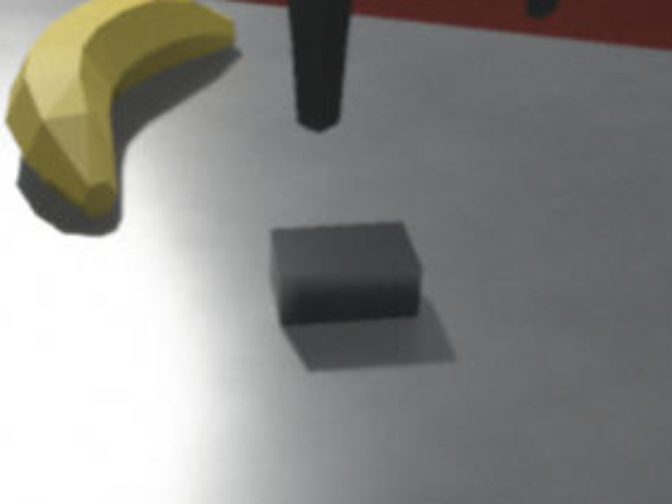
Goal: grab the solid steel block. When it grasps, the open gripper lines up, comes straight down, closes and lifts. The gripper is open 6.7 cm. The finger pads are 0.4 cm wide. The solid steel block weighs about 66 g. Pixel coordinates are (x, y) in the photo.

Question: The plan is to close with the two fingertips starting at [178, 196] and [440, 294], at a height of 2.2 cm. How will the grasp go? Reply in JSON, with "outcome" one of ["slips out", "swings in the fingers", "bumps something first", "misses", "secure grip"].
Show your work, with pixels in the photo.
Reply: Way in: clear.
Between the pads: nothing. They close 0.9 cm short of it.
Answer: {"outcome": "misses"}
